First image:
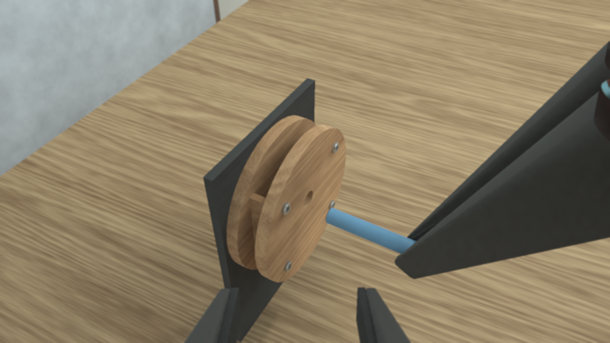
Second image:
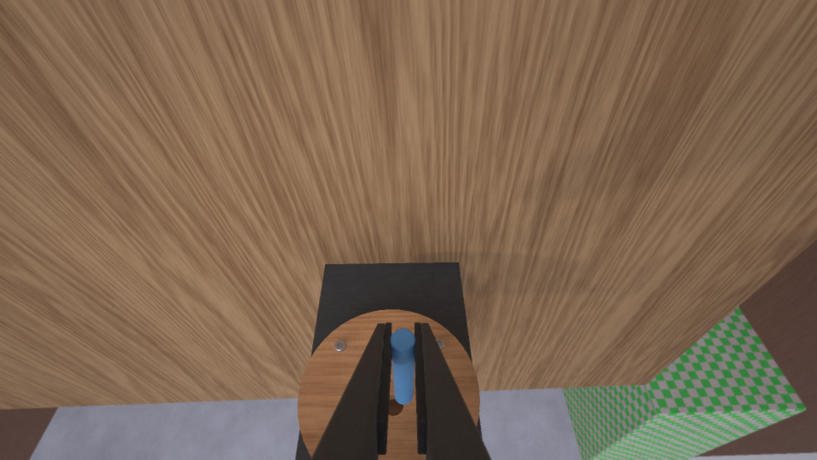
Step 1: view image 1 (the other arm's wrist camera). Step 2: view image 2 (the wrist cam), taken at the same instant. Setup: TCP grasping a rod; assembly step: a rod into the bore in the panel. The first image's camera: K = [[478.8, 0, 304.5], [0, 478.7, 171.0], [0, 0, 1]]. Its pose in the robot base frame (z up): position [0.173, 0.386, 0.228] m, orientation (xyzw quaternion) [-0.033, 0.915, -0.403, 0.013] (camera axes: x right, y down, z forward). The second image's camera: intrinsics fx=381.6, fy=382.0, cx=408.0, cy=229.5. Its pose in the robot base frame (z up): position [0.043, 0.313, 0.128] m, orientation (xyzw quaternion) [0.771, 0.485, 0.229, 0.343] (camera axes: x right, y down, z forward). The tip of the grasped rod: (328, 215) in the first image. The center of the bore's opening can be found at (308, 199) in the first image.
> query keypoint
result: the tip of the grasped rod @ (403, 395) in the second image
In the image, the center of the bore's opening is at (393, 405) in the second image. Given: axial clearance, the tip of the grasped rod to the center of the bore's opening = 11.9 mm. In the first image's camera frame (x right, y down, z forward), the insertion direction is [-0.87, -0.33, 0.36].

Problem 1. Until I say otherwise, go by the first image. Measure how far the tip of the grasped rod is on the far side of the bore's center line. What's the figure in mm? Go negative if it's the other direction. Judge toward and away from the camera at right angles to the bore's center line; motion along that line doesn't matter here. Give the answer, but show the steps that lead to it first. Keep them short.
The first image: tip at (328, 215), bore at (308, 199)
The second image: tip at (403, 395), bore at (393, 405)
Let g be the gap along the axis, d the offset away from the first image's camera, and s the offset downward in the first image
s ≈ 3.0 mm
In the first image it looks 10.3 mm out along the axis: 0.94 g + 0.33 d = 10.3
In the second image it looks 2.8 mm out along the axis: 0.29 g + 0.79 d + 0.54 s = 2.8
Solving: g = 12.0 mm, d = -2.9 mm
=> -2.9
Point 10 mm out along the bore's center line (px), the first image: (329, 207)
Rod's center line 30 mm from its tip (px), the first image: (397, 243)
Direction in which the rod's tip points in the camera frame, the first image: [-0.87, -0.33, 0.36]
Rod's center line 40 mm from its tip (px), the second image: (403, 347)
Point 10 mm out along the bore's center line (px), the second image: (392, 396)
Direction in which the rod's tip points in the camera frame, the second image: [0.00, 0.66, 0.75]
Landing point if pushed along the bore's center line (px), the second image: (404, 405)
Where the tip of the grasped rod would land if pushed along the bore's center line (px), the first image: (303, 204)
